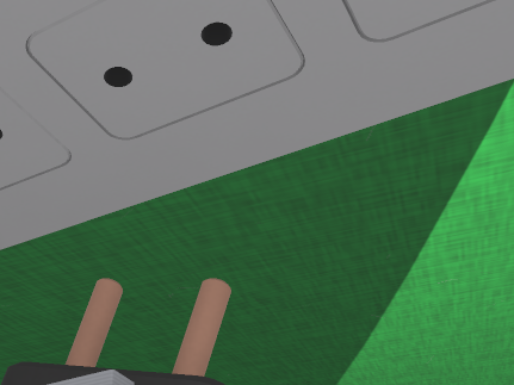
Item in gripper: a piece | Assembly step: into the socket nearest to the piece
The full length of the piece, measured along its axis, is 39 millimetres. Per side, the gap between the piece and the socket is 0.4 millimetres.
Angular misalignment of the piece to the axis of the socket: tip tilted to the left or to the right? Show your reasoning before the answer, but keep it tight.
Tip at (161, 284)
10 mm back along its center line: (141, 342)
If it were straight, that would be at (160, 345)
The difference has a component of 19.6 px to the left
At about 6.86 px/mm, that's 19.6 / 6.86 = 2.9 mm
Its tail end leans asin(2.9 / 10) = 17° that way, so its tip points to the right
Answer: Right

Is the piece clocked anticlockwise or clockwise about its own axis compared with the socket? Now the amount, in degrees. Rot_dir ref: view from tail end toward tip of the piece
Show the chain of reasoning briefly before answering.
Across its tip, its midline runs from (100, 283) to (230, 284)
Matched to the socket, that would run from (101, 284) to (229, 283)
So it's rolled about 2° clockwise
Answer: Clockwise, 2°
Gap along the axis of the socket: 43.1 mm
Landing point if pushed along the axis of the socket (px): (165, 57)
